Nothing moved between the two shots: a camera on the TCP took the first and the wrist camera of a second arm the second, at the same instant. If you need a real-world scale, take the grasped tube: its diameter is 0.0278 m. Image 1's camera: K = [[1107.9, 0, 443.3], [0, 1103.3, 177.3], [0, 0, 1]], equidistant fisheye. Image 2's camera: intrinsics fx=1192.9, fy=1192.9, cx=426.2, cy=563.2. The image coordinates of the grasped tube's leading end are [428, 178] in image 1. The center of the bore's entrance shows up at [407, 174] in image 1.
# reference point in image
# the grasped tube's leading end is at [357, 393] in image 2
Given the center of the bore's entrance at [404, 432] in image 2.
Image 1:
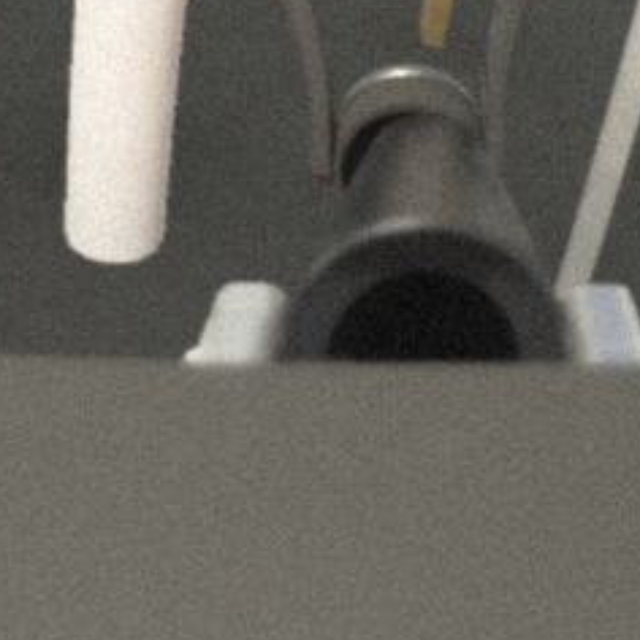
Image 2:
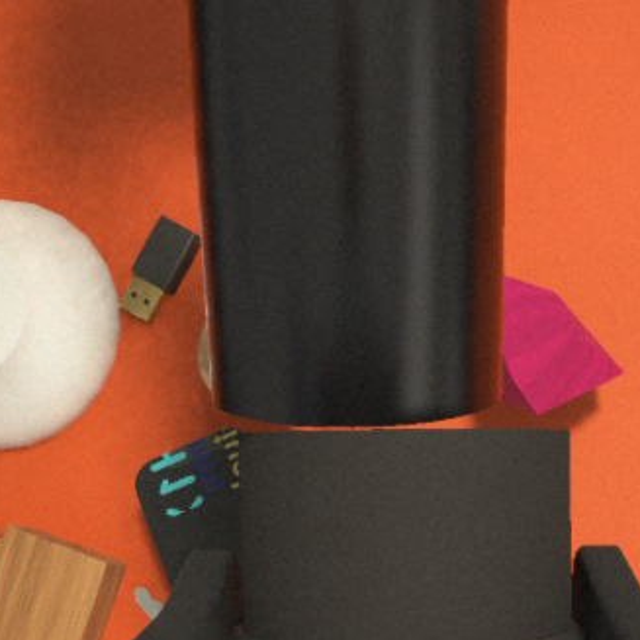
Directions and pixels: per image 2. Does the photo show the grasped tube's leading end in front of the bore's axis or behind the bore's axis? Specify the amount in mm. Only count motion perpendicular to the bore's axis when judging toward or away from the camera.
In front, 0.5 mm

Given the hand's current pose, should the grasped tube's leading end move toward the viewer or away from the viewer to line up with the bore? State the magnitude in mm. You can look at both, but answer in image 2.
Away, 0.5 mm

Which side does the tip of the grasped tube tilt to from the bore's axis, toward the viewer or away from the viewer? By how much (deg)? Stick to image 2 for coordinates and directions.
Away, 15.2°

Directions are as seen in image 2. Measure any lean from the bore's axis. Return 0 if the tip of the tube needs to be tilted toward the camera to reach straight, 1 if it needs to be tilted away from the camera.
0

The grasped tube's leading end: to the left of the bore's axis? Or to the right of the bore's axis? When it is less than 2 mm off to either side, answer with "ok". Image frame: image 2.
Left

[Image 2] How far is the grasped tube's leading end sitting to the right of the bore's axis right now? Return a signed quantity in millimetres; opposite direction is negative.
-4.5
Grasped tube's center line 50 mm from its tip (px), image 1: [427, 216]
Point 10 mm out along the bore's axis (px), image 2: [403, 328]
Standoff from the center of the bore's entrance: 3.8 mm
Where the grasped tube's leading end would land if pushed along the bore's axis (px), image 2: [358, 433]
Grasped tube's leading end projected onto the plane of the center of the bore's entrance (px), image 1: [428, 171]
